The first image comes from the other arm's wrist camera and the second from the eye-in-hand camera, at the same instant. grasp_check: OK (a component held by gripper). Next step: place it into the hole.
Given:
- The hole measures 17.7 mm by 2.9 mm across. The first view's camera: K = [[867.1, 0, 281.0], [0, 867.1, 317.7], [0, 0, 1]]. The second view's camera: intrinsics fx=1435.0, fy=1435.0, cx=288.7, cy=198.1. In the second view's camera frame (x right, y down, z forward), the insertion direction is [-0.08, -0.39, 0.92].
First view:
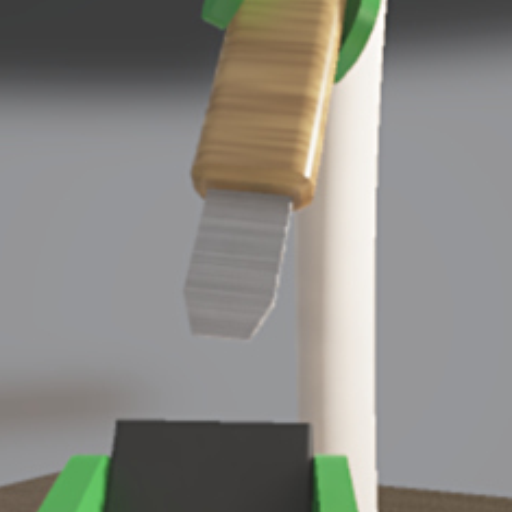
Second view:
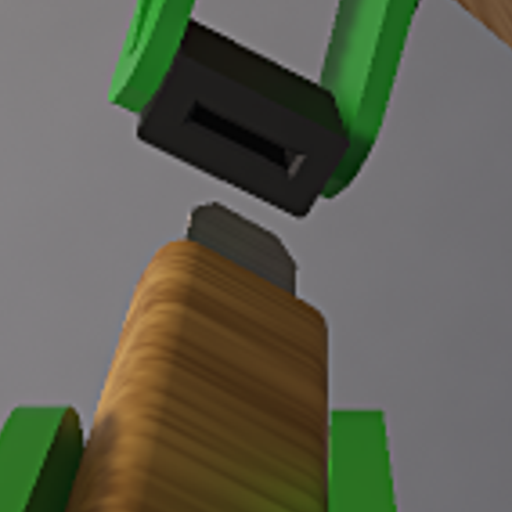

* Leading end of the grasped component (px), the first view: (220, 338)
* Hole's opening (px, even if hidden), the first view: (218, 439)
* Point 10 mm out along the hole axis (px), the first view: (222, 382)
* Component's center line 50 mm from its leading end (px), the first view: (265, 120)
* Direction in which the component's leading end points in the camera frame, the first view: [-0.15, 0.87, -0.48]
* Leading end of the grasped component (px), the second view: (245, 221)
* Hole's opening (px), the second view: (244, 139)
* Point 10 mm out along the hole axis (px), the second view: (247, 163)
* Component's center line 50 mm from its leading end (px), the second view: (222, 376)
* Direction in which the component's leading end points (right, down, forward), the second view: [0.02, -0.33, 0.94]
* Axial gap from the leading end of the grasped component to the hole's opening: 21 mm
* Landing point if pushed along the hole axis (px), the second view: (239, 168)
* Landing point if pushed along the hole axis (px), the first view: (211, 449)
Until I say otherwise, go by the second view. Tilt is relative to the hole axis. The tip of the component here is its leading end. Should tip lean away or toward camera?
toward
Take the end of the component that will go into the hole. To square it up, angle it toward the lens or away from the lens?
Toward the lens
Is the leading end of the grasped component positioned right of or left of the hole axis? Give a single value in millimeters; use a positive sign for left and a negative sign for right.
1
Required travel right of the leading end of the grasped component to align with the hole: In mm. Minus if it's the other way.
1
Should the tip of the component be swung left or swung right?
It should be swung left.
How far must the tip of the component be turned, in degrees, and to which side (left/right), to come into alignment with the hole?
5 degrees, left
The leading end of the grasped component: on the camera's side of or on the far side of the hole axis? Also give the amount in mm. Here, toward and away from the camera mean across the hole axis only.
Far side, 5 mm
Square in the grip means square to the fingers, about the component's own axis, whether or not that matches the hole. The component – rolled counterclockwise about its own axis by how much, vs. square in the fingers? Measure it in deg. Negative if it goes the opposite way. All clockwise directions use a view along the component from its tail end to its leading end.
-30
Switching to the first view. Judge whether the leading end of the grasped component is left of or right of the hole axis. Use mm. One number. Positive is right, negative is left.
-1
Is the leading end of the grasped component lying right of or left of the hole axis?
Left
